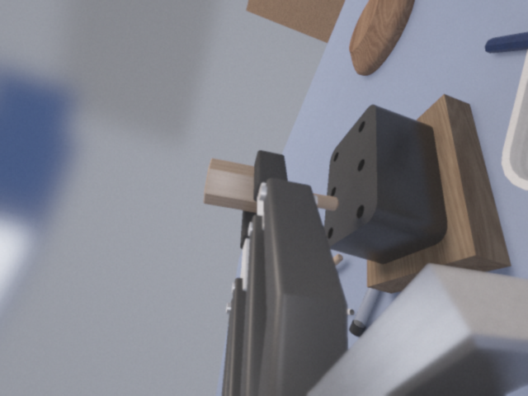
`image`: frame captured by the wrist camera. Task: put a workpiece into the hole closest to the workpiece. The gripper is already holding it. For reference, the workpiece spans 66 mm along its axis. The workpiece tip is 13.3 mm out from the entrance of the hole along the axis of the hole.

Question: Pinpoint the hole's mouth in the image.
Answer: [359, 211]
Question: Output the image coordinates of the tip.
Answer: [336, 204]
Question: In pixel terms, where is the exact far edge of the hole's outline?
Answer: [356, 210]
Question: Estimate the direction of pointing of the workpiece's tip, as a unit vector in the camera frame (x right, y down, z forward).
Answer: [0.97, 0.17, 0.15]
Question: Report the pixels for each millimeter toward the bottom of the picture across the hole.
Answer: 1.9
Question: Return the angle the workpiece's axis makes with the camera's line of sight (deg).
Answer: 67 deg
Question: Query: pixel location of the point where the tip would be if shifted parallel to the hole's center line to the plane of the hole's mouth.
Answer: [359, 211]
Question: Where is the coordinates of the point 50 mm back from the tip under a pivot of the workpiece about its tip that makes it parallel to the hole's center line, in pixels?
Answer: [242, 175]
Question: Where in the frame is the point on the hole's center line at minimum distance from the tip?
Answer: [336, 204]
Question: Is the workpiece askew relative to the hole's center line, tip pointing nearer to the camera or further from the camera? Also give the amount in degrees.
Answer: further, 1 deg
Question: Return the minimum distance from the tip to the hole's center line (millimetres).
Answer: 0.0 mm
